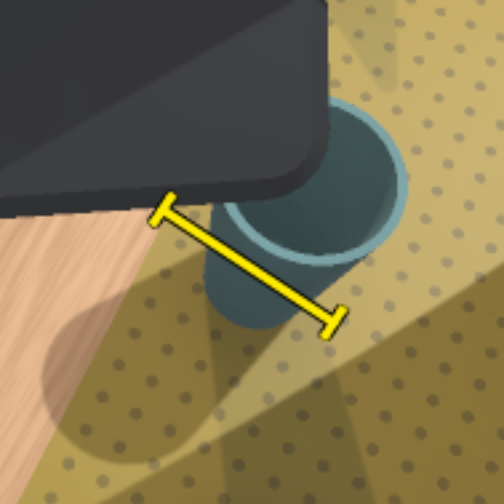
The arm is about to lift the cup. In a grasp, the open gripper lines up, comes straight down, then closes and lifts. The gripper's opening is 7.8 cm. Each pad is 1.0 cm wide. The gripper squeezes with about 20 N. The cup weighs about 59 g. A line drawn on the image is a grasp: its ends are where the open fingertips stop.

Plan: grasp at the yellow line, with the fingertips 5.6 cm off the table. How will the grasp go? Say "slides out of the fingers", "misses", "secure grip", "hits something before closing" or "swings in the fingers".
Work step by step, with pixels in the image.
Open fingertips: (162, 209) and (333, 322)
Way in: clear.
The fingers overlap it by 4.6 cm from their tips.
Width at the pads: 5.6 cm
Once gripped, the pads press on it about 20° from head-on.
Weight: about 59 g
Center of mass: (279, 235), 2.2 cm horizontally from the middle of where it's gripped
The pads can hold that.
Answer: secure grip
